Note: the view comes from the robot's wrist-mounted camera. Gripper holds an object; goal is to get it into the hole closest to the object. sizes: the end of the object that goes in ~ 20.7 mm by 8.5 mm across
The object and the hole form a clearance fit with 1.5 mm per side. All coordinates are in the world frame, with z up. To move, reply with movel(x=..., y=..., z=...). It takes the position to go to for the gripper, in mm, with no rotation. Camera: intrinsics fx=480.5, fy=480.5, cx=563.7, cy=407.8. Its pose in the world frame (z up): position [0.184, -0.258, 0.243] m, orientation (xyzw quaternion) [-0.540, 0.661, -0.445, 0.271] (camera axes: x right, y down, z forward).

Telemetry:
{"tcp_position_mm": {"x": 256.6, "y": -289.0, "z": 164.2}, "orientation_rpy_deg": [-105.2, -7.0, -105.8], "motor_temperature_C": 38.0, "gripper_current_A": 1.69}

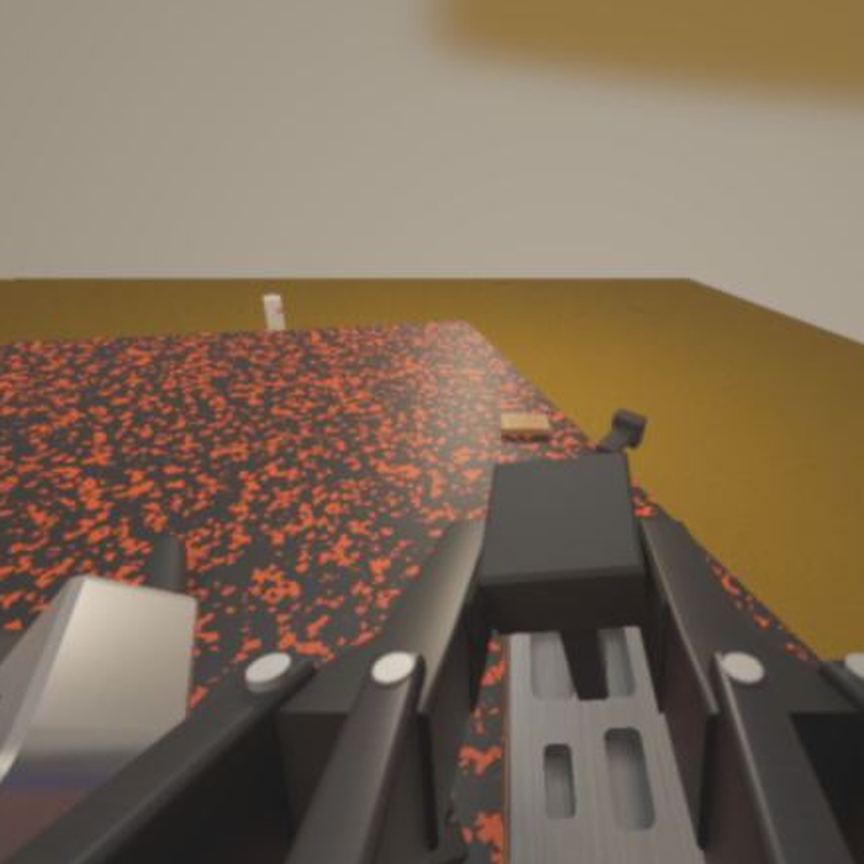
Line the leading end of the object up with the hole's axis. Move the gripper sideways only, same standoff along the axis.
movel(x=253.9, y=-291.3, z=163.8)
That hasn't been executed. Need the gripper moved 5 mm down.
movel(x=256.6, y=-289.0, z=159.2)
